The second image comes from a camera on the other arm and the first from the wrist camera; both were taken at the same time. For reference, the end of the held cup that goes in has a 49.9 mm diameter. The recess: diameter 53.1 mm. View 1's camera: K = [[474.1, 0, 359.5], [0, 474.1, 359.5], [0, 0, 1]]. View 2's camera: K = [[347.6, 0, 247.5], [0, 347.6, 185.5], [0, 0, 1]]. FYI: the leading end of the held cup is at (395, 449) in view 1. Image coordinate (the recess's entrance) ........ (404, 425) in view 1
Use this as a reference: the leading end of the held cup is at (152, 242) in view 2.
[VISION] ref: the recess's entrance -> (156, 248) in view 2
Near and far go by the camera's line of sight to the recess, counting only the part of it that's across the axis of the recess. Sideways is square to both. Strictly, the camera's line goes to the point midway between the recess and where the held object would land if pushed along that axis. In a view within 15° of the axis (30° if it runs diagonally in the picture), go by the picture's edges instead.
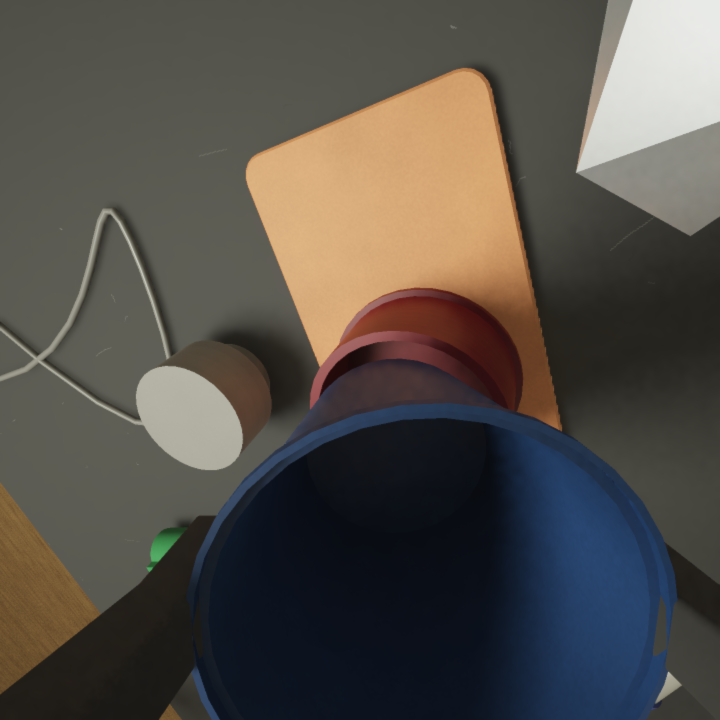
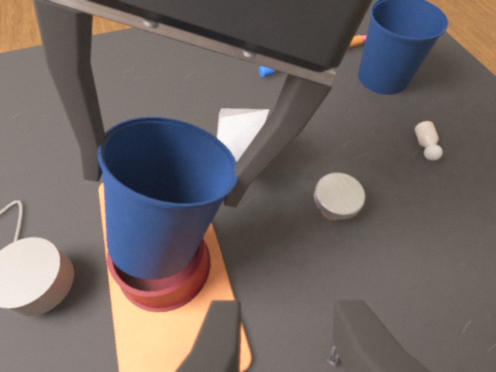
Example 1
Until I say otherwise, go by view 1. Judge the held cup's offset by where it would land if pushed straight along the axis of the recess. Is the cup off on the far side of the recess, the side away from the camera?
Yes
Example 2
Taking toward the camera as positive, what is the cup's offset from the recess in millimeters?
-0.8 mm
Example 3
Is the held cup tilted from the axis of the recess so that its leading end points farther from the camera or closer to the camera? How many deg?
Farther, 21°
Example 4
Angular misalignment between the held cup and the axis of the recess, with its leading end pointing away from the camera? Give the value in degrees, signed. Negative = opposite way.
+21
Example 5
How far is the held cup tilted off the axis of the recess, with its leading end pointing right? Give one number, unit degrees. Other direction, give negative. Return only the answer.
-12
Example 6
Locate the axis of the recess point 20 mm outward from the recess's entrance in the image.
(386, 470)
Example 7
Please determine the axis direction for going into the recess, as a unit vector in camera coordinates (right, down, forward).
[0.31, -0.44, 0.84]
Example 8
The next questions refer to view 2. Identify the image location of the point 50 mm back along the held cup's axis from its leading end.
(167, 180)
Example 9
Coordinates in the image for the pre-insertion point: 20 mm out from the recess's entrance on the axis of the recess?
(148, 234)
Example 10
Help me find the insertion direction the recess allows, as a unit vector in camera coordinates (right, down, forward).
[-0.02, 0.54, 0.84]
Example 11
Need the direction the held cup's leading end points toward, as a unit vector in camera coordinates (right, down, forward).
[-0.32, 0.72, 0.61]
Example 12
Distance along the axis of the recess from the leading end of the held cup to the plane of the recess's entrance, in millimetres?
10.3 mm
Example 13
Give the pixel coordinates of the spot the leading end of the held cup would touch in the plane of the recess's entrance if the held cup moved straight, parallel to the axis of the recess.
(155, 249)
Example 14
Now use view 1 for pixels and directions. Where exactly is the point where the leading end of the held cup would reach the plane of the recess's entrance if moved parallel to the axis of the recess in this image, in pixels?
(404, 428)
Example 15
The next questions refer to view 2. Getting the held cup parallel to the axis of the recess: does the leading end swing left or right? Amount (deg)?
Right, 24°
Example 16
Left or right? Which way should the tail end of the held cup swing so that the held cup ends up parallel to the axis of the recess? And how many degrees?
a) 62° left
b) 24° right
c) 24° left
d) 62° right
c
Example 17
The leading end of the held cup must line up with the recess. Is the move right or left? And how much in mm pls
Right, 0.5 mm
